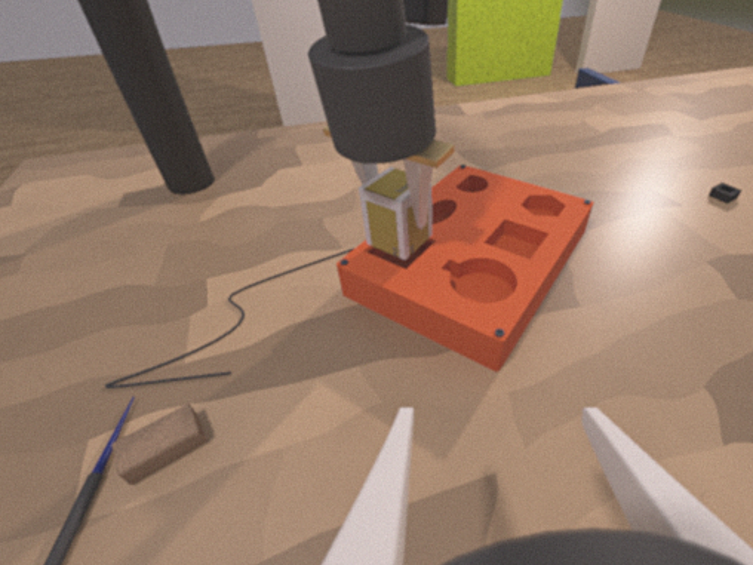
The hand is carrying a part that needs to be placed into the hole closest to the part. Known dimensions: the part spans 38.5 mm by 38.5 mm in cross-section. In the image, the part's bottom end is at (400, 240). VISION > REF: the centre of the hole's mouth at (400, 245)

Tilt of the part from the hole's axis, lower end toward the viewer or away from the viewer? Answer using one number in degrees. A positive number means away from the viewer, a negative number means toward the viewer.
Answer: -0.1
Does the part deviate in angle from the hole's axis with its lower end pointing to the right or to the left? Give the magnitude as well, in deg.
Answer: 0.0°
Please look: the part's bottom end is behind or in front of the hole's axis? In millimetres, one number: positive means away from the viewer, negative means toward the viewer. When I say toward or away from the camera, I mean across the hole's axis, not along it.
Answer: 0.5
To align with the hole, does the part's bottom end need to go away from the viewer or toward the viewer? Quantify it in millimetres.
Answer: Toward, 0.5 mm
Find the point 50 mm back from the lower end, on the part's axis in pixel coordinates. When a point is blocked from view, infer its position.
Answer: (395, 186)
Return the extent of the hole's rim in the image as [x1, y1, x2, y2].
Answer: [366, 226, 433, 267]
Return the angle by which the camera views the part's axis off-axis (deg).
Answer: 53.4°
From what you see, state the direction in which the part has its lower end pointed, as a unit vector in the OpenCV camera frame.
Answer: [0.01, 0.75, 0.67]
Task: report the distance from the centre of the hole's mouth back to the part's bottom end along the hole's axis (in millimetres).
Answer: 5.3 mm
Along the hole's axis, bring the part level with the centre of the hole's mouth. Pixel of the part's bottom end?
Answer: (400, 245)
